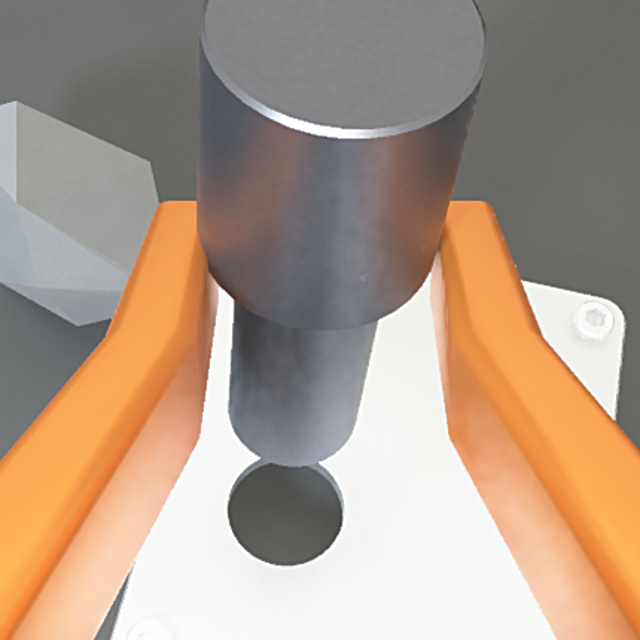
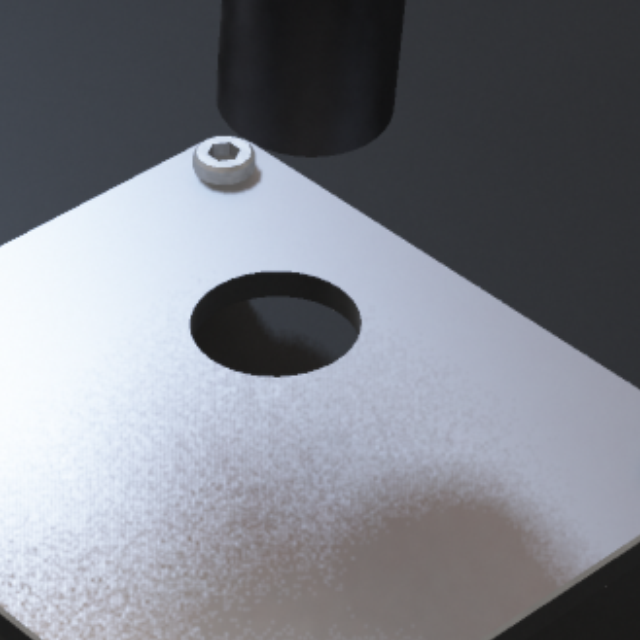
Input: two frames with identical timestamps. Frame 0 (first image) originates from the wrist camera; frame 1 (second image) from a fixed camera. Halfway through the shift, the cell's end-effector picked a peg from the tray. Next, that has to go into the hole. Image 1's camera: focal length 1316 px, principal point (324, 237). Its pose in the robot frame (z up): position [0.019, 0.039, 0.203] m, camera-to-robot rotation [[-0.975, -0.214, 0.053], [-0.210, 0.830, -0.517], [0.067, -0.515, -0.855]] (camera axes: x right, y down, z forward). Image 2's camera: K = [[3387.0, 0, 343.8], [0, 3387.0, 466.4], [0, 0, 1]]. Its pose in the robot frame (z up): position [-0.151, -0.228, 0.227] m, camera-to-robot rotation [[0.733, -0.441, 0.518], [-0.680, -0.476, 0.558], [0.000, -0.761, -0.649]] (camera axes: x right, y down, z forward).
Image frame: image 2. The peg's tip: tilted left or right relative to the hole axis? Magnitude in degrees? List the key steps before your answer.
Tip at (305, 99)
10 mm back along its center line: (312, 15)
If it were straight, that would be at (304, 10)
The difference has a component of 7.6 px right
At about 10.8 px/mm, that's 7.6 / 10.8 = 0.7 mm
Its top leans asin(0.7 / 10) = 4° that way, so its tip points left
Answer: Left, 4 degrees

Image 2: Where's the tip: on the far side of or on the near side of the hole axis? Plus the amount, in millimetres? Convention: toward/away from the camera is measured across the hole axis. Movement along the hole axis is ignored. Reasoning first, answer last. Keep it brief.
Image 2: tip at (305, 99), hole at (275, 322)
Image 1: tip at (292, 407), hole at (286, 508)
Let g be the gap along the axis, d the offset away from image 2's camera, and s the offset to the right in image 2
s ≈ 3.2 mm
In image 2 it looks 21.0 mm out along the axis: 0.79 g + 0.62 d = 21.0
In image 1 it looks 12.8 mm out along the axis: 0.33 g - 0.63 d + 0.7 s = 12.8
Solving: g = 28.2 mm, d = -2.0 mm
Answer: Near side, 2.0 mm

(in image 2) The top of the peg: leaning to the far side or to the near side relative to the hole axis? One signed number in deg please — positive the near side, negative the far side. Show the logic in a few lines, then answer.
Tip at (305, 99)
10 mm back along its center line: (312, 15)
If it were straight, that would be at (304, 10)
The difference has a component of 4.6 px to the near side
At about 5.91 px/mm, that's 4.6 / 5.91 = 0.8 mm
Its top leans asin(0.8 / 10) = 5° that way, so its tip points to the far side
Answer: 5

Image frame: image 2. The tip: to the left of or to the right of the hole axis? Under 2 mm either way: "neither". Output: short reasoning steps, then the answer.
Tip at (305, 99), hole at (275, 322)
Gap along the axis ≈ 28.2 mm
Pushed straight in, it lands at (307, 334)
Its miss has a component of 31.5 px right
Scale that way ≈ 9.98 px/mm
Offset = 31.5 / 9.98 = 3.2 mm
Answer: Right

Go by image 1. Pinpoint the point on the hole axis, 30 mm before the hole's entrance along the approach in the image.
(295, 428)

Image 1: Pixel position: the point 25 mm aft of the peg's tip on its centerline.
(307, 299)

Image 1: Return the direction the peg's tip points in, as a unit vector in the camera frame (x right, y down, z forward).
[-0.09, 0.60, 0.80]

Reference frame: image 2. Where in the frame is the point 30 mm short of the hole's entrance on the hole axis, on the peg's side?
(271, 73)

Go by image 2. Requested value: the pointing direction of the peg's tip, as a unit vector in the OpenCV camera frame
[-0.07, 0.71, 0.70]

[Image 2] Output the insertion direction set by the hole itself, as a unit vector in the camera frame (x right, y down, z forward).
[0.00, 0.76, 0.65]

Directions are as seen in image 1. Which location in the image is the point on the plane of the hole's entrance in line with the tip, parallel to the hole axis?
(284, 484)

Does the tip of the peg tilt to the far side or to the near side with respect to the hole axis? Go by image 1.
Near side

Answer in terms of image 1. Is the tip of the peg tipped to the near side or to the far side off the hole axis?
Near side
